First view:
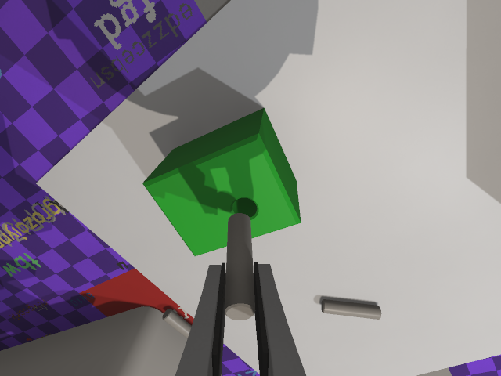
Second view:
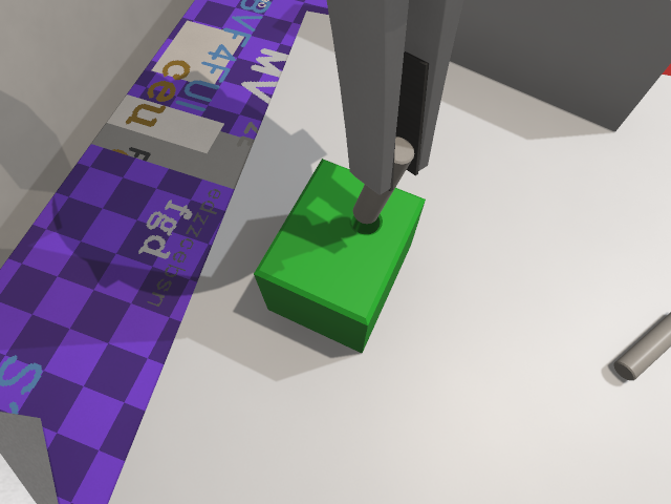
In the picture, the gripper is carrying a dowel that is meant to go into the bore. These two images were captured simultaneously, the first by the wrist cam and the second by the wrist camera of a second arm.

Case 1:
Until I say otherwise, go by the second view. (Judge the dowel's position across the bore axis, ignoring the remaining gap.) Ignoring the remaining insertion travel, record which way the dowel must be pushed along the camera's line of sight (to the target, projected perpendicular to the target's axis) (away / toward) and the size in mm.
Away, 1.2 mm
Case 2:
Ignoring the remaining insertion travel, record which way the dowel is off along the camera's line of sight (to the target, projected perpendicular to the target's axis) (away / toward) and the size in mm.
Toward, 1.2 mm
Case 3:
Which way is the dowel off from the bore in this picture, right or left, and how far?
Left, 0.6 mm
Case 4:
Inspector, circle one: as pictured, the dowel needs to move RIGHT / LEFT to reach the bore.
Right
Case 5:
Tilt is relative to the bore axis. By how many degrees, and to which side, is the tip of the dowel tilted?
11° to the left
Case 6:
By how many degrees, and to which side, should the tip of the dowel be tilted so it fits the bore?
11° to the right
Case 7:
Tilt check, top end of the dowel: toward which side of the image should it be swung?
Left
